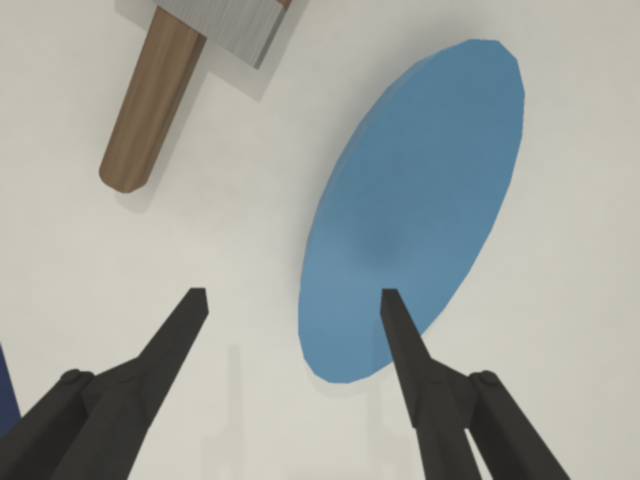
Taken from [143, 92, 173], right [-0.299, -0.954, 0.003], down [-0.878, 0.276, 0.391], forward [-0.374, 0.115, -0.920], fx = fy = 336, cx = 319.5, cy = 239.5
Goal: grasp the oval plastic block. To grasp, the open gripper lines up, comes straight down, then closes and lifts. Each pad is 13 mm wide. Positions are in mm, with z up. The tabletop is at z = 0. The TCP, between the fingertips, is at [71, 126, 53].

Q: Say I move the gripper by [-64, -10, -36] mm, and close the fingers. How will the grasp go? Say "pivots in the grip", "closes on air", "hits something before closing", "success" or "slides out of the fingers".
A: slides out of the fingers
